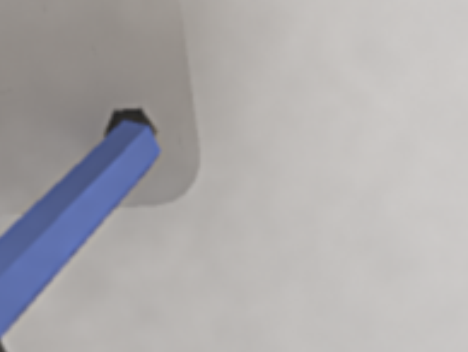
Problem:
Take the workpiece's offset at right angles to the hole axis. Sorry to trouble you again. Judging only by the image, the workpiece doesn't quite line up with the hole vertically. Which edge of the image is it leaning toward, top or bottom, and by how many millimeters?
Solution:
Bottom, 1.1 mm
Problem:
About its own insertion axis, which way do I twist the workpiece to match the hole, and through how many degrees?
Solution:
Counterclockwise, through 8 degrees.
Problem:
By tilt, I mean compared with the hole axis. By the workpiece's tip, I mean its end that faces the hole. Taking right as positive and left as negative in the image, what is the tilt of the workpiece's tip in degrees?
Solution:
27°
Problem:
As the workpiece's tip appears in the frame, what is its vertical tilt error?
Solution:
Tip tilted up
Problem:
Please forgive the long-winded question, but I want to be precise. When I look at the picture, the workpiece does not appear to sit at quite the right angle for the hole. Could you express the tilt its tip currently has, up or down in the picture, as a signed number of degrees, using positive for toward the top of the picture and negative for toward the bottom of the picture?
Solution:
+11°
